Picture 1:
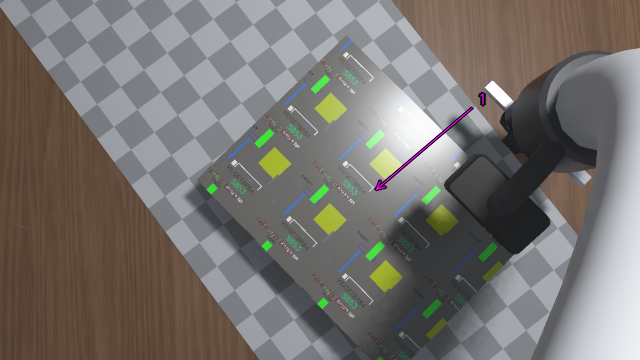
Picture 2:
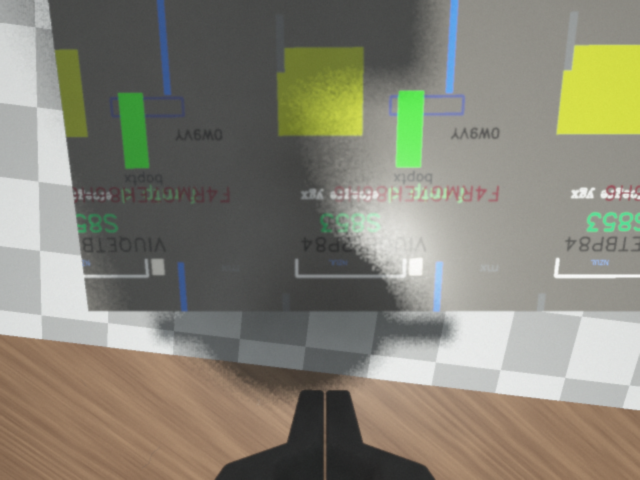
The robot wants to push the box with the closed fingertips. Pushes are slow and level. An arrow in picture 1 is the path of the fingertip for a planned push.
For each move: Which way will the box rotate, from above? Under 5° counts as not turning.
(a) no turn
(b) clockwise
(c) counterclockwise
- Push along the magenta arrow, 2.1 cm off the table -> a
